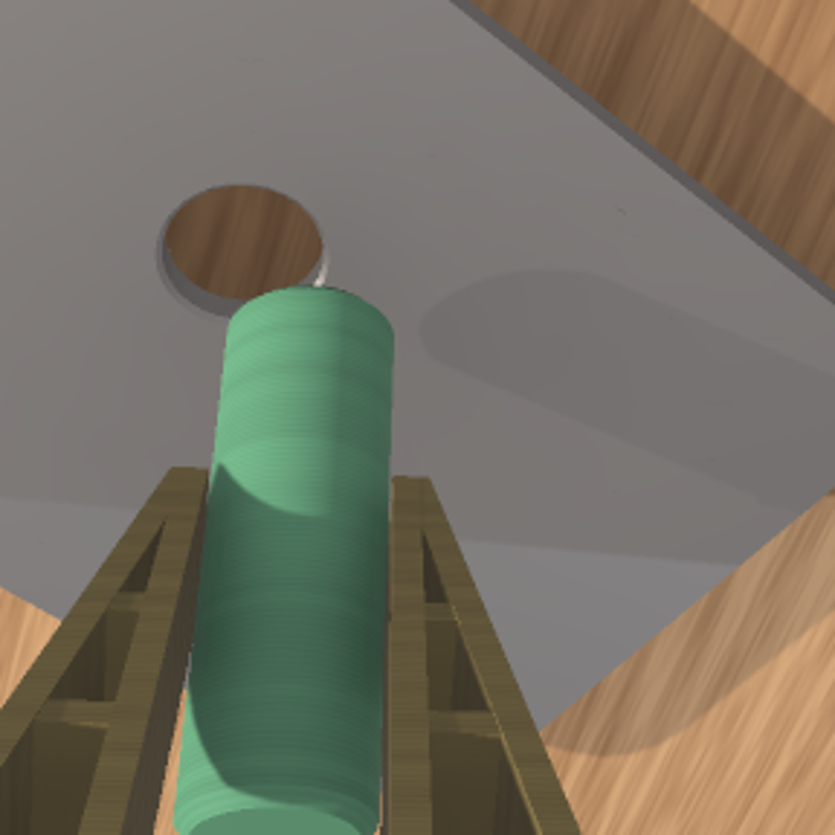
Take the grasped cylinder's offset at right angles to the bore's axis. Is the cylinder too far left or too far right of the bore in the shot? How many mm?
Right, 7.3 mm

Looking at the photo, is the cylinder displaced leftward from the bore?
No

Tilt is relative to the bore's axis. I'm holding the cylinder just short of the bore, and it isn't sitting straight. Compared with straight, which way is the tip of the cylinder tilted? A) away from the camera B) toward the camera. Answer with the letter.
B

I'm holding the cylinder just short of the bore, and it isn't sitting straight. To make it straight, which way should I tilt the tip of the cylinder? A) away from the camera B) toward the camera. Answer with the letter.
A
